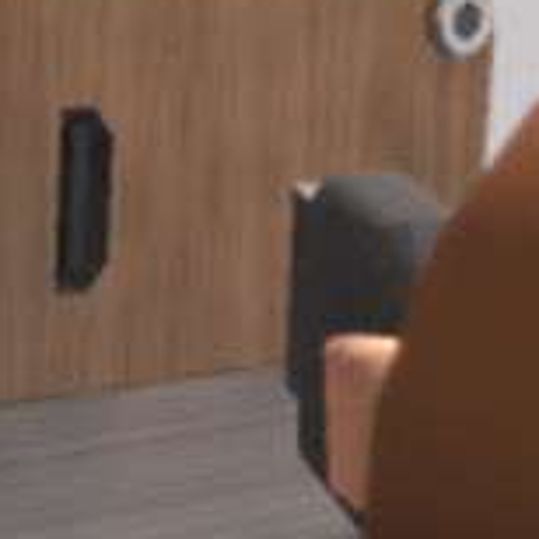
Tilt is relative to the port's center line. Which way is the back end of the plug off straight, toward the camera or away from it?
Toward the camera, by 21°.

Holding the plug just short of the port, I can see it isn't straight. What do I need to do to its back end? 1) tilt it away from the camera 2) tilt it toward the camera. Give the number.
1

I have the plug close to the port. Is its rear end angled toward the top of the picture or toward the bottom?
Bottom

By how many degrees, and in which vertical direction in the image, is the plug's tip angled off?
10° up
